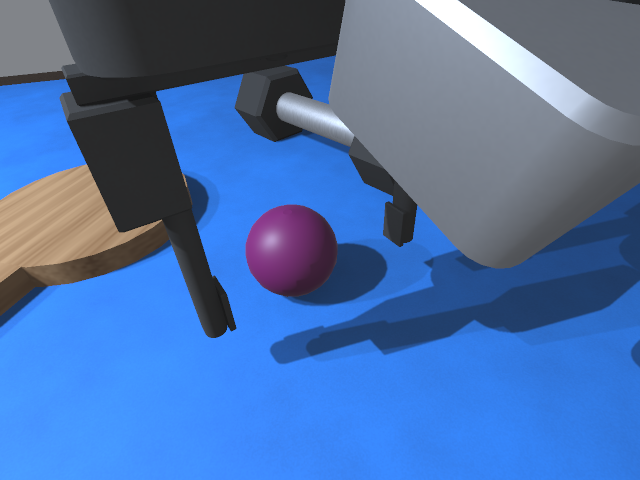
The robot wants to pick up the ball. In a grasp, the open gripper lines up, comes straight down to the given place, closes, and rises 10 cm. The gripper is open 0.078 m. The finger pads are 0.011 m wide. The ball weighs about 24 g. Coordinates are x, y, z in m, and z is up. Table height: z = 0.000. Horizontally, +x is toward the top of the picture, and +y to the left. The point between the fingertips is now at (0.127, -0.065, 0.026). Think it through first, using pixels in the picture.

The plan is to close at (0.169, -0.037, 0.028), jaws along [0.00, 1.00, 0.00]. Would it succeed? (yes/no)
Open fingertips: (185, 219) and (341, 213)
Their height above the table: 0.028 m
Way in: clear.
The fingers overlap it by 0.010 m from their tips.
They only catch its edge, so the first finger pushes it aside.
Answer: no
